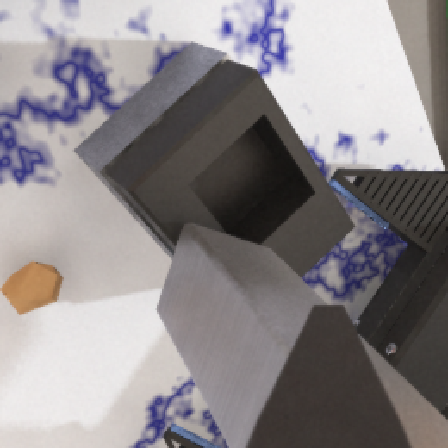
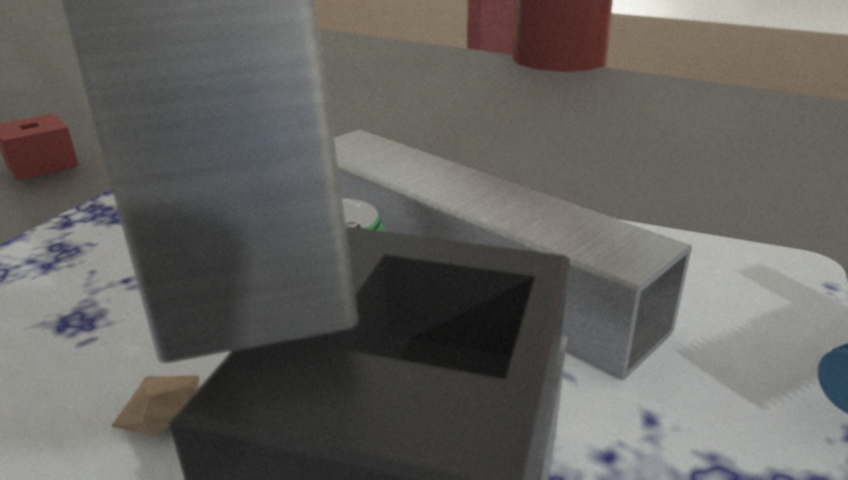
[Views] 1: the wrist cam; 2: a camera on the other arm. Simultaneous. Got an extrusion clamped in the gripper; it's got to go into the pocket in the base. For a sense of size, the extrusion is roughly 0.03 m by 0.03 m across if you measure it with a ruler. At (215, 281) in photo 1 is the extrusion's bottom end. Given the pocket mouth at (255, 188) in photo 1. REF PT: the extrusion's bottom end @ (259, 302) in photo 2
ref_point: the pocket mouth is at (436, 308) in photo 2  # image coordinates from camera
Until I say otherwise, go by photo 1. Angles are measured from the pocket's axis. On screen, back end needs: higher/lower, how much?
Lower, 2°

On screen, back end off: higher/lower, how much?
Higher, 2°

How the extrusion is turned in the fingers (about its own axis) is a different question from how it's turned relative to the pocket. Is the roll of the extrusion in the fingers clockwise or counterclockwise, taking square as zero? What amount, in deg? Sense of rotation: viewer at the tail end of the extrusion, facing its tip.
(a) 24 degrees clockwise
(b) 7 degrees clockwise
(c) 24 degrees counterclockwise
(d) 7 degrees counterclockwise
a

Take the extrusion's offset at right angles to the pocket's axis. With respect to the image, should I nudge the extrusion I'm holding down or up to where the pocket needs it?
up

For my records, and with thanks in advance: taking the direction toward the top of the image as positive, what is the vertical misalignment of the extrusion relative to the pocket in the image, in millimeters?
-25.0 mm

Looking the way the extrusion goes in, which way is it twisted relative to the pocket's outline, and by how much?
Counterclockwise, 31°

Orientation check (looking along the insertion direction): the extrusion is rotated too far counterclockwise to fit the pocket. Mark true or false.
True

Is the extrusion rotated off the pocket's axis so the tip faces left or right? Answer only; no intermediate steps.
Right

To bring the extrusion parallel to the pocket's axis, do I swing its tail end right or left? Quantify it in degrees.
Right, 8 degrees

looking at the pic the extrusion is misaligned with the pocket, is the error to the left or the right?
to the left

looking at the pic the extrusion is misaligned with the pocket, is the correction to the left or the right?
to the right
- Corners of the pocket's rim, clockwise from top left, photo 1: (188, 184), (264, 113), (315, 192), (246, 257)
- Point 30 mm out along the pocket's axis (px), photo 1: (302, 217)
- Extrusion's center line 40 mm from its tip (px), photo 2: (212, 59)
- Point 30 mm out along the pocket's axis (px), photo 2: (435, 147)
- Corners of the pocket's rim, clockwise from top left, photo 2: (384, 254), (535, 276), (505, 379), (320, 345)
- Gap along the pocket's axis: 3.8 mm
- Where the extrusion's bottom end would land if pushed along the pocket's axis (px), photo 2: (262, 320)
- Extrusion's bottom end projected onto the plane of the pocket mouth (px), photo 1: (210, 277)
